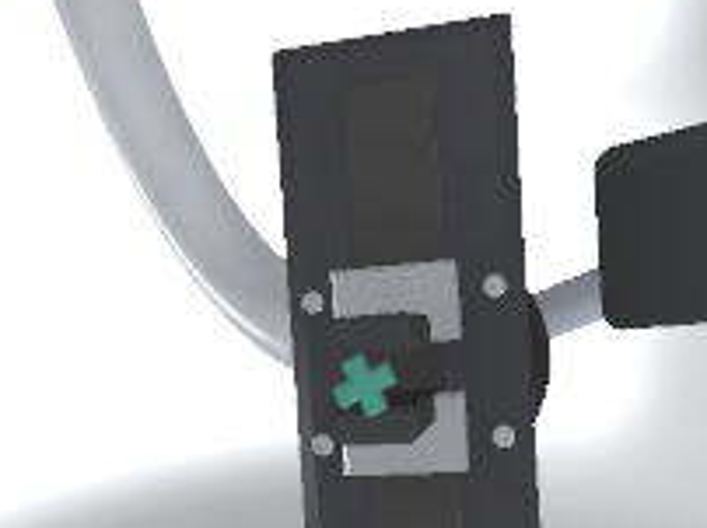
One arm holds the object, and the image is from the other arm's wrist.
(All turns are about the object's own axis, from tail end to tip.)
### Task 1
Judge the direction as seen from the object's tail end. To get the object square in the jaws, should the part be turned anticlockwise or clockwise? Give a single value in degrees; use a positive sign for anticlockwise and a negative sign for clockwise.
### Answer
23
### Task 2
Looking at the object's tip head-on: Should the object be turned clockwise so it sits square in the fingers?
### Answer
yes
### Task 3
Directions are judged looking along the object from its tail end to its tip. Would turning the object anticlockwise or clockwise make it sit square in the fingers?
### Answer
anticlockwise
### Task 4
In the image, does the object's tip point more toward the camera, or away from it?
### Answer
toward
